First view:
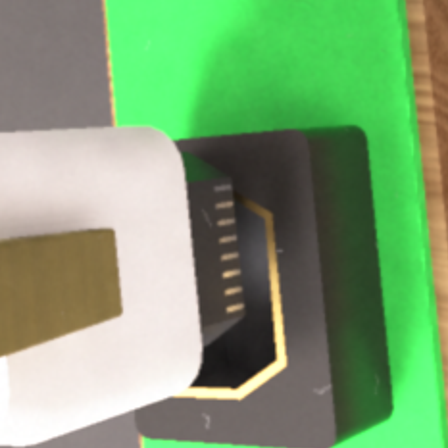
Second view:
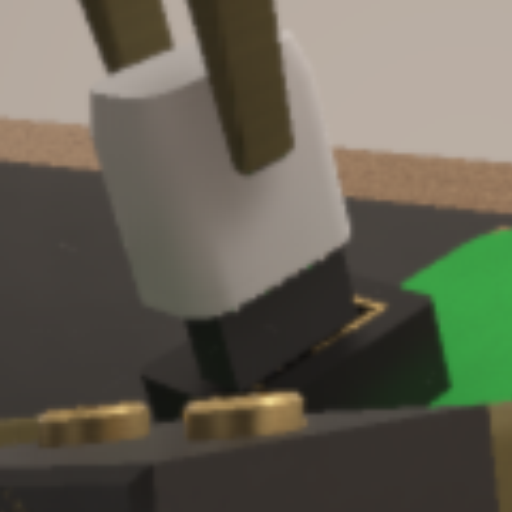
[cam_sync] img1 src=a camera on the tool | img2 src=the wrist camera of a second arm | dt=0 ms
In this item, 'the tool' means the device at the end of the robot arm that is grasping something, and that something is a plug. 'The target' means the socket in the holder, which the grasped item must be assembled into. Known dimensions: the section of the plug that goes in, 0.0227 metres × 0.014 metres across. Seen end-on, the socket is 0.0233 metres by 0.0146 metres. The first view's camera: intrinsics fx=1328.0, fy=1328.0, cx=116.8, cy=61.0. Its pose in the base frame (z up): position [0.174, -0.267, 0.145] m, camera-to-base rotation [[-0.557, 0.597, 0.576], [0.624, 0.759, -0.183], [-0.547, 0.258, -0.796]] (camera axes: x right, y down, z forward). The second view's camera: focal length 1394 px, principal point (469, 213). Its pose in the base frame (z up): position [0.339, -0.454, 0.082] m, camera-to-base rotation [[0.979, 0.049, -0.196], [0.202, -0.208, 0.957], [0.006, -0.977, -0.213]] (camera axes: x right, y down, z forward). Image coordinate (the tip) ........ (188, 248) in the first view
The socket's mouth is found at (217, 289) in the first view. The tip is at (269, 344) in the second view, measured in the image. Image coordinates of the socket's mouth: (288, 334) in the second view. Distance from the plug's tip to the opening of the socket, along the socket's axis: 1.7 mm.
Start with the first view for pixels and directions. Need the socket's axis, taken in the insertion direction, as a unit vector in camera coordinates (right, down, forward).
[0.59, 0.01, 0.81]

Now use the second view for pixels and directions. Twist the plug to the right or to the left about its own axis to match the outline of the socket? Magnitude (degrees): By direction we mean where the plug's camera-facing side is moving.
1° left

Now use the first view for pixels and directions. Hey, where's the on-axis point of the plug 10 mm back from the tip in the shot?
(139, 257)

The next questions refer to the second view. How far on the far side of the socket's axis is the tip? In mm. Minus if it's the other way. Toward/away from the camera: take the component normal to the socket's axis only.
-5

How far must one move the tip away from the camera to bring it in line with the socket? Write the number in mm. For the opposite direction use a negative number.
5

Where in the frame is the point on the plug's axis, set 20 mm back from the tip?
(235, 217)

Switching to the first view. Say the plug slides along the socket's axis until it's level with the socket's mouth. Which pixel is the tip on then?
(196, 246)

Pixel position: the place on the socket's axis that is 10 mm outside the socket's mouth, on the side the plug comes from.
(170, 301)

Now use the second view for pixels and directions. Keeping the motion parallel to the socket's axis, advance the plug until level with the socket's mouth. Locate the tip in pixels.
(272, 354)

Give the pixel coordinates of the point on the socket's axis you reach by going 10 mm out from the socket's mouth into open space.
(272, 273)

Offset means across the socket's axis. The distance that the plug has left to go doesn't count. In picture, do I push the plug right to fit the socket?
Yes

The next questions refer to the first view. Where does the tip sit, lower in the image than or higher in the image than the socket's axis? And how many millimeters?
5 mm higher

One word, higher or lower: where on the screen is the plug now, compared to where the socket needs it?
higher
